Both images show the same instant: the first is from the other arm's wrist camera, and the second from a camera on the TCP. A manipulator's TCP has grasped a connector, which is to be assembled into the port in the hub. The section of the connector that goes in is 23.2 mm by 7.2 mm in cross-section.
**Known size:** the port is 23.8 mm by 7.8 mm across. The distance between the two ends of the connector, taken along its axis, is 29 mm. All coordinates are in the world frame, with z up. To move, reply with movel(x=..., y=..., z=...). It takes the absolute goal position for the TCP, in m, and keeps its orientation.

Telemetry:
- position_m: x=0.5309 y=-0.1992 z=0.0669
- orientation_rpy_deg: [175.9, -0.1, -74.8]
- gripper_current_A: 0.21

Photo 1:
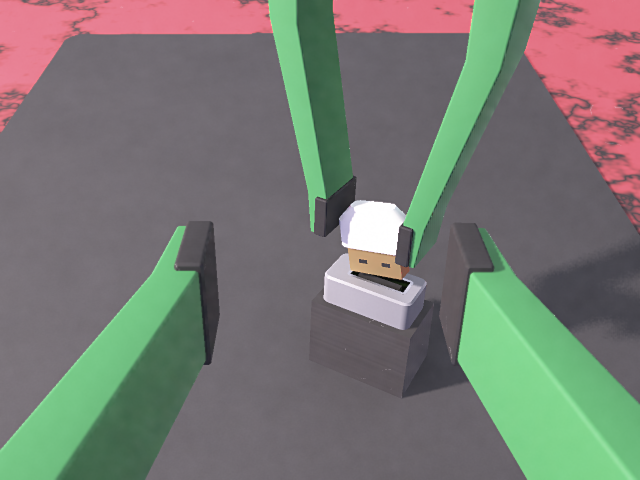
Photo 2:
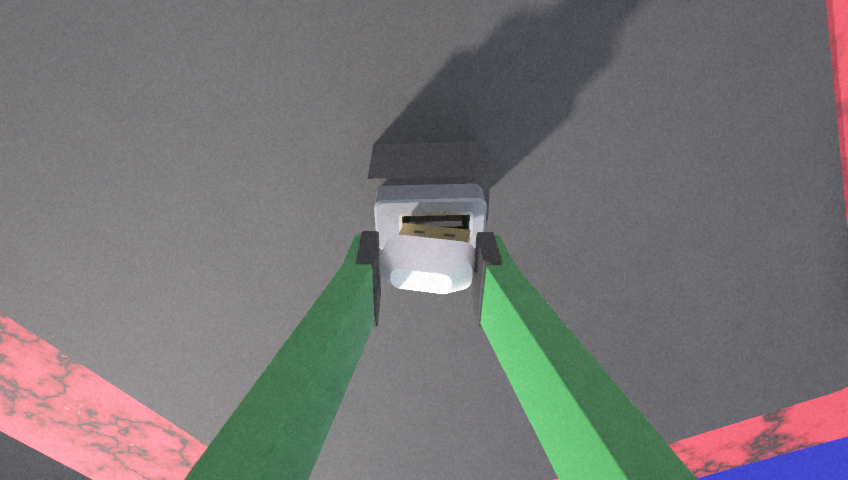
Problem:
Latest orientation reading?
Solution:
[175.9, -0.1, -74.8]
